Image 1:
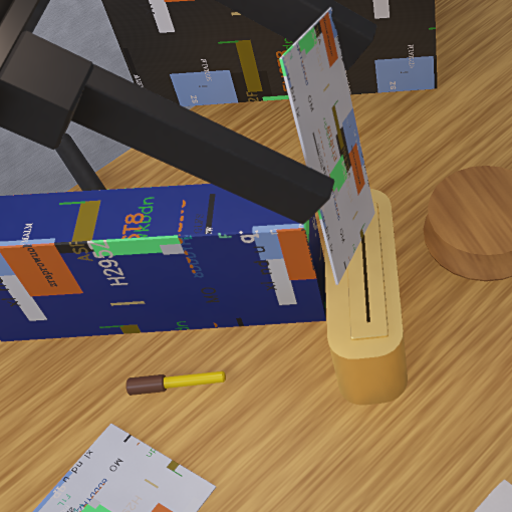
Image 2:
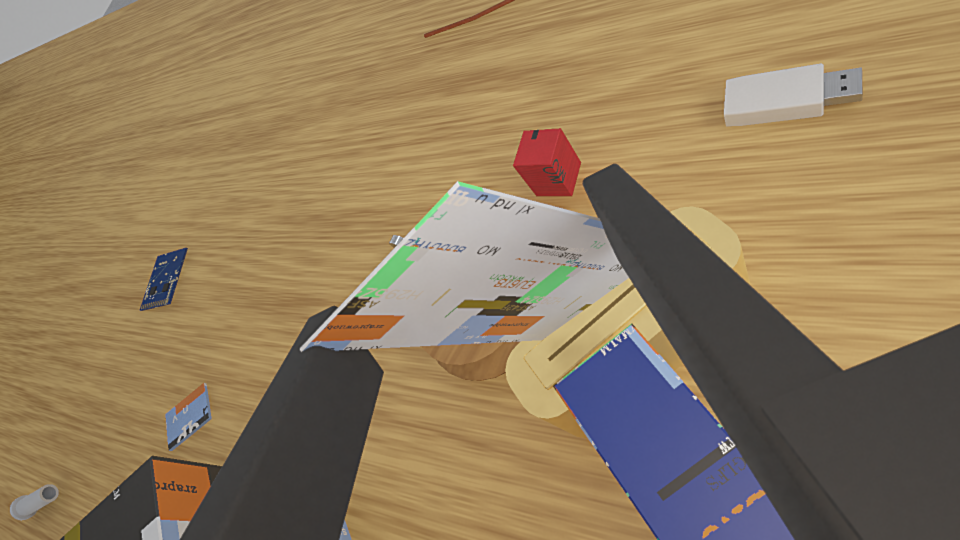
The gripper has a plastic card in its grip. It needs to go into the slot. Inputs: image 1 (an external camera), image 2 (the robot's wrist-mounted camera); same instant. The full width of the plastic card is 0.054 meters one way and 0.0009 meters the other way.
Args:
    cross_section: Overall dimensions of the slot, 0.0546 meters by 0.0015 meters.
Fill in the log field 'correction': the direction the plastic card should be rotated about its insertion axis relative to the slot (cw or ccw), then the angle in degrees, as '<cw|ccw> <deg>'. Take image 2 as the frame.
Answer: ccw 15
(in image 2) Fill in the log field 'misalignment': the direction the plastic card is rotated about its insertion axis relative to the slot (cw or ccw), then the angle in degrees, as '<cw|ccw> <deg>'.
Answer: cw 15
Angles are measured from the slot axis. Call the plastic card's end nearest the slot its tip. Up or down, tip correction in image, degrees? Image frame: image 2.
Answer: Down 16°
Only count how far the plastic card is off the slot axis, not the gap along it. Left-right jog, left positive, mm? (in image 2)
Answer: 1 mm
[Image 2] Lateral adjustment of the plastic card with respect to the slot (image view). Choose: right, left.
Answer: Left
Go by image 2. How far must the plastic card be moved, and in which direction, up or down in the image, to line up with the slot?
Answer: 2 mm up
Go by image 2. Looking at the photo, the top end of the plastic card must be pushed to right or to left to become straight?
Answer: right
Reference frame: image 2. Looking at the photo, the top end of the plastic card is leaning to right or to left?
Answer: left
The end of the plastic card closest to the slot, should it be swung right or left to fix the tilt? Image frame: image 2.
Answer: It should be swung left.
